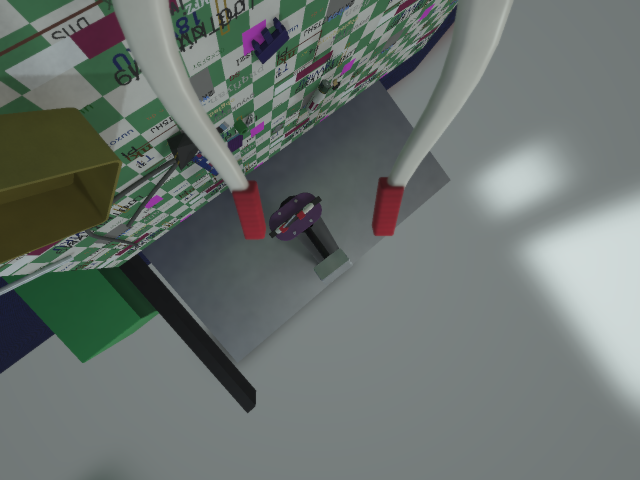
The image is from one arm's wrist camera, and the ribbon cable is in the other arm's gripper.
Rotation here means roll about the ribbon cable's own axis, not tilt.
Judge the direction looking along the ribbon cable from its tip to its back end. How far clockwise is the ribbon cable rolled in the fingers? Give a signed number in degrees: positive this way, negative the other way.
-11
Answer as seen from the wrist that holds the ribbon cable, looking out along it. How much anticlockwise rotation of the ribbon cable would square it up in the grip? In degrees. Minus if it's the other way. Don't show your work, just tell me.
11
